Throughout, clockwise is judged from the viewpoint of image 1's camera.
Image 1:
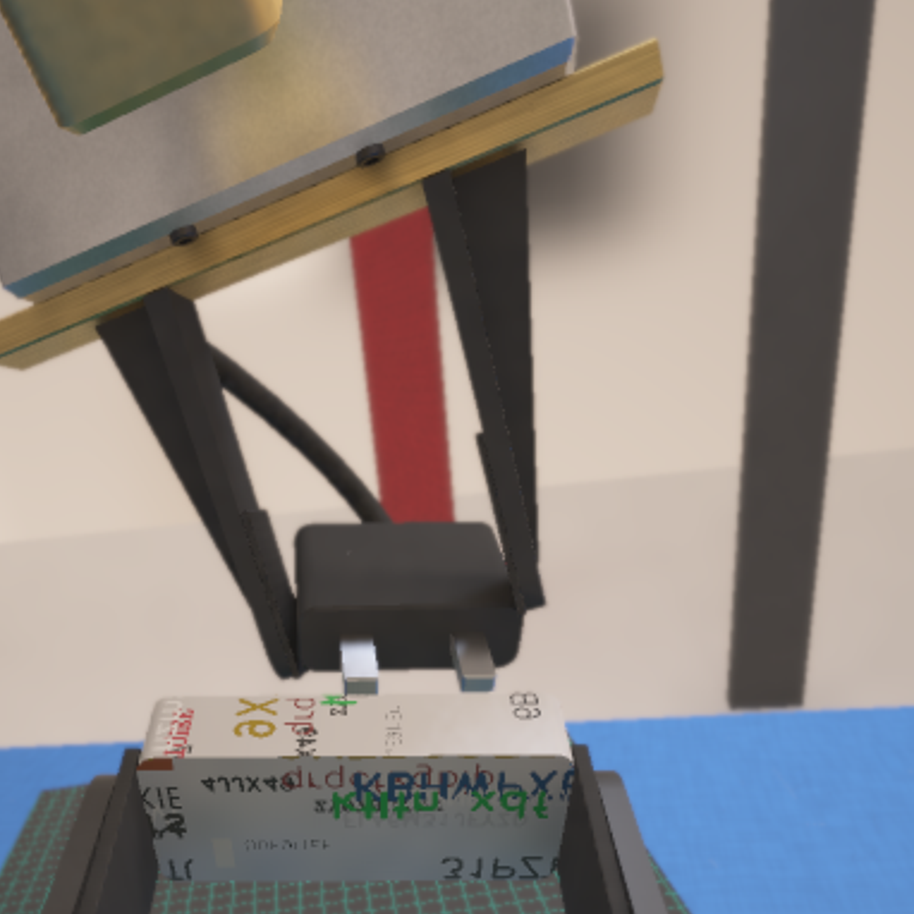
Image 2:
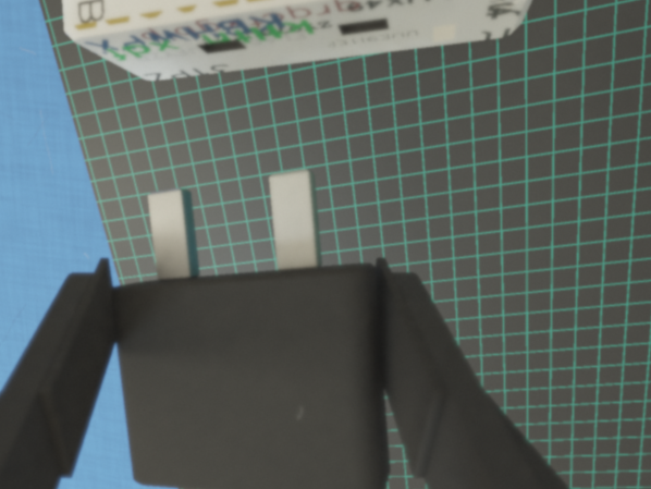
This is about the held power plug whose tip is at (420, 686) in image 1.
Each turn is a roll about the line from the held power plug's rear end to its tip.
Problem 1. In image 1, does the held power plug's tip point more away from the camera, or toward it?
toward
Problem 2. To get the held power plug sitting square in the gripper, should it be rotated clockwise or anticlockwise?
anticlockwise
